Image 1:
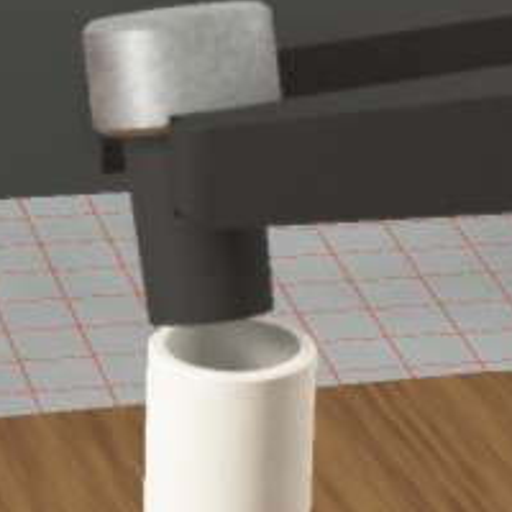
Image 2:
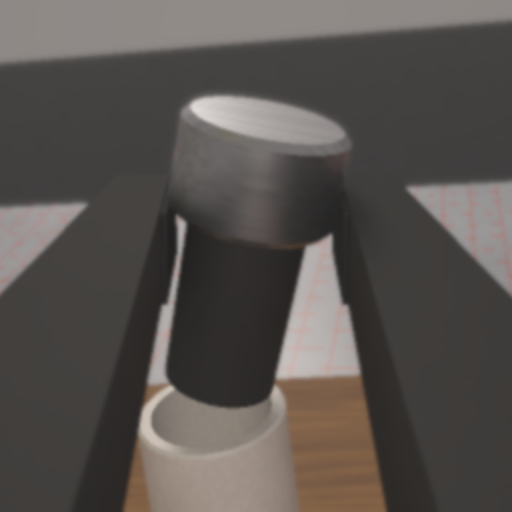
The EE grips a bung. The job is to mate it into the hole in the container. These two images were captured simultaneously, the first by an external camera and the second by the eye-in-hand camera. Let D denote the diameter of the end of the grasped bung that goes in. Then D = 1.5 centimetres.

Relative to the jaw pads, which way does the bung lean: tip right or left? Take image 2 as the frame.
Left
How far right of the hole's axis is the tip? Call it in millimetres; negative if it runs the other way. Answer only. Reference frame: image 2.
+1.6
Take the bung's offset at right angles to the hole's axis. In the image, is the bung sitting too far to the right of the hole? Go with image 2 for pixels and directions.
Yes
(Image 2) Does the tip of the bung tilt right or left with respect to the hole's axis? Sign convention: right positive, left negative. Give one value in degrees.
-17.4
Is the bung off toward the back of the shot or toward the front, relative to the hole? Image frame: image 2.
Toward the back
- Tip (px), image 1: [211, 315]
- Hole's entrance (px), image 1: [232, 344]
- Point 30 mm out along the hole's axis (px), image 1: [240, 91]
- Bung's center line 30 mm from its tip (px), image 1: [179, 48]
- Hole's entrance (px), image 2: [211, 410]
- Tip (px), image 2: [219, 377]
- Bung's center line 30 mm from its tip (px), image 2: [261, 151]
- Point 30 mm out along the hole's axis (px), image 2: [178, 183]
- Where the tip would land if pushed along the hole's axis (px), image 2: [222, 399]
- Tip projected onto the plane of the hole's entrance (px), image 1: [211, 342]
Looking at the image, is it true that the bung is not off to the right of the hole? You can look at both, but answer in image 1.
Yes
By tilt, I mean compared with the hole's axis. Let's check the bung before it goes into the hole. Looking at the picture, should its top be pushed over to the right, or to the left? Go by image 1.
Right
